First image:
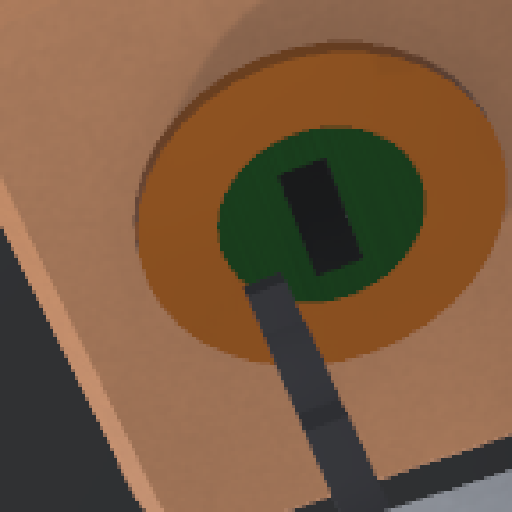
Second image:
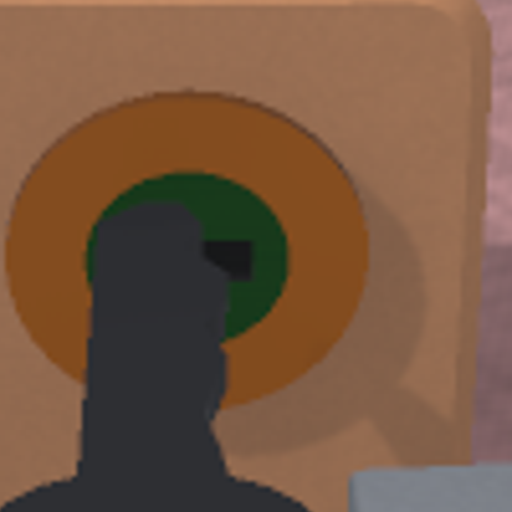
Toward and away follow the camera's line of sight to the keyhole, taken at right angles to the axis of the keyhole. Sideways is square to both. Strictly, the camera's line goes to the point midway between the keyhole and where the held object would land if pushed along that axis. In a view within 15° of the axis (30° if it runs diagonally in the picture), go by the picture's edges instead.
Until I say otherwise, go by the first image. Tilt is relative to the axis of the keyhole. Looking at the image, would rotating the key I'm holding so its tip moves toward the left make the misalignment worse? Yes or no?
Yes
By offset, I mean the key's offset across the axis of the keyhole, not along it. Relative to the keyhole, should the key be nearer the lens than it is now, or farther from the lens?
Nearer
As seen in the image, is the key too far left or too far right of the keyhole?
Too far left
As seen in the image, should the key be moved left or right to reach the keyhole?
Right
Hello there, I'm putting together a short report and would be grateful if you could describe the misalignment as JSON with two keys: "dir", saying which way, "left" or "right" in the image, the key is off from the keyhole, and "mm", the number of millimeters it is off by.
{"dir": "left", "mm": 5}
